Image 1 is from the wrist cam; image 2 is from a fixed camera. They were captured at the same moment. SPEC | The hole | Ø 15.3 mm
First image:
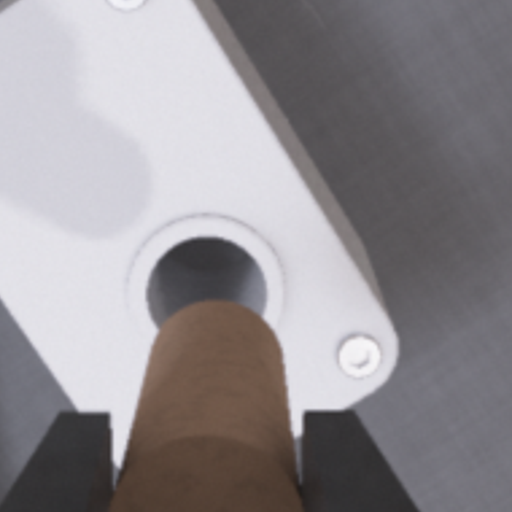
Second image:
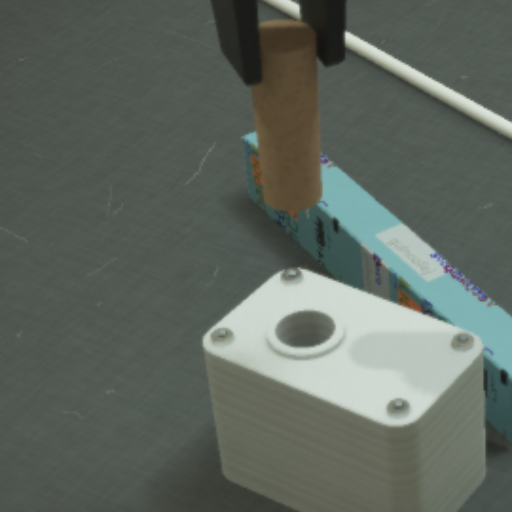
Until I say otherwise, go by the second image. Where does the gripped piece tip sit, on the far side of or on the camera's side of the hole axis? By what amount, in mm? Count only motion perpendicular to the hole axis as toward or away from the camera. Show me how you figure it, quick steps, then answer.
The second image: tip at (293, 195), hole at (305, 328)
The first image: tip at (216, 366), hole at (206, 295)
Let g be the gap along the axis, d the offset away from the second image's camera, and s the offset to the right in the second image
s ≈ 0.4 mm
In the second image it looks 31.9 mm out along the axis: 0.78 g + 0.63 d = 31.9
In the first image it looks 7.1 mm out along the axis: 0.26 g + 0.92 d - 0.29 s = 7.1
Solving: g = 44.8 mm, d = -4.8 mm
Final answer: camera's side, 4.8 mm
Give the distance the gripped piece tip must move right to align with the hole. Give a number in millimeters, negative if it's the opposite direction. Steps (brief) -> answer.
Tip at (293, 195), hole at (305, 328)
Gap along the axis ≈ 44.7 mm
Pushed straight in, it lands at (308, 340)
Its miss has a component of 1.8 px right
Scale that way ≈ 4.0 px/mm
Offset = 1.8 / 4.0 = 0.4 mm
Final answer: -0.4
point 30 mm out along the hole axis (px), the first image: (206, 366)
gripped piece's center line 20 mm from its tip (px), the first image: (212, 432)
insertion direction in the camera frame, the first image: [0.02, -0.36, 0.93]
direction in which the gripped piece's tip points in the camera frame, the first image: [0.04, -0.36, 0.93]
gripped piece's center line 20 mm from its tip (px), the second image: (287, 123)
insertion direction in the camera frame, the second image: [-0.03, 0.80, 0.60]
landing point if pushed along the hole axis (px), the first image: (214, 259)
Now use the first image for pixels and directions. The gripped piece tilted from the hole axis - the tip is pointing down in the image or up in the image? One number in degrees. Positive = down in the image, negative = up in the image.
0
